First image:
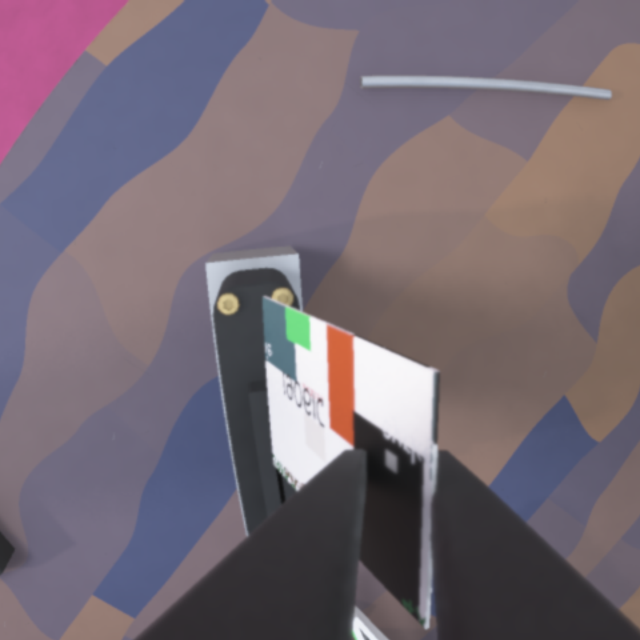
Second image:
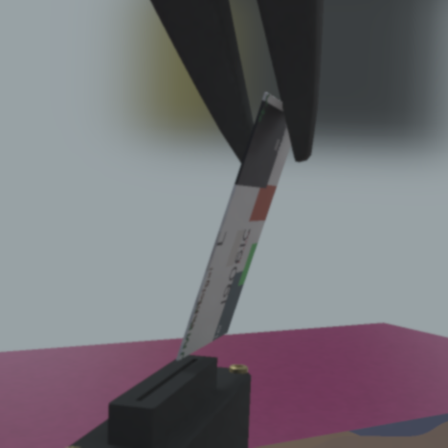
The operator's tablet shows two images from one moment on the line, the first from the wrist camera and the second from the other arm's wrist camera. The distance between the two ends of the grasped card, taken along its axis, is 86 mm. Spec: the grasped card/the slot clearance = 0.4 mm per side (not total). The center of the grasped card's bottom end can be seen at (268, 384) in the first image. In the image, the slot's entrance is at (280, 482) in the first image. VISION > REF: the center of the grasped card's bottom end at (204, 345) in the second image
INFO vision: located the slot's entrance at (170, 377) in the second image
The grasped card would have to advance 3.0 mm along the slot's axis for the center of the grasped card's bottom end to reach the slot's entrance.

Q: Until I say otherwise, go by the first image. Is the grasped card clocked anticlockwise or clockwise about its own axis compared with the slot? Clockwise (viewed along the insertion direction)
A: Clockwise

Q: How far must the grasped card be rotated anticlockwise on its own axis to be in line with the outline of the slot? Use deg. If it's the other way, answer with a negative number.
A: 3

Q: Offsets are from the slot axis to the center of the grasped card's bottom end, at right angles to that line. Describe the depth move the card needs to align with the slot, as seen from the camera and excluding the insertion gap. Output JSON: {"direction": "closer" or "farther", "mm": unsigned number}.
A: {"direction": "farther", "mm": 35.8}

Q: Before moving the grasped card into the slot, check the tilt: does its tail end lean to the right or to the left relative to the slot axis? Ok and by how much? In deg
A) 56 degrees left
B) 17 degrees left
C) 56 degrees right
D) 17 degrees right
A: D
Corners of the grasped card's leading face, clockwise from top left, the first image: (262, 301), (265, 300), (276, 459), (273, 460)
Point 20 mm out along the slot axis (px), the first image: (285, 514)
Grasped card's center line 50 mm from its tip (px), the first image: (341, 445)
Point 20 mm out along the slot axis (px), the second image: (173, 310)
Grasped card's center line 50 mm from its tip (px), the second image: (250, 207)
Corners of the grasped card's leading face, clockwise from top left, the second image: (177, 359), (224, 333), (226, 333), (179, 360)
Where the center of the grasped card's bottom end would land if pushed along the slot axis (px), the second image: (203, 354)
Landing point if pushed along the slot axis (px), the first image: (268, 381)

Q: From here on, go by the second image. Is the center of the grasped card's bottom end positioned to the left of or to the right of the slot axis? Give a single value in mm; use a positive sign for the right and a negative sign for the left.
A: 10.3
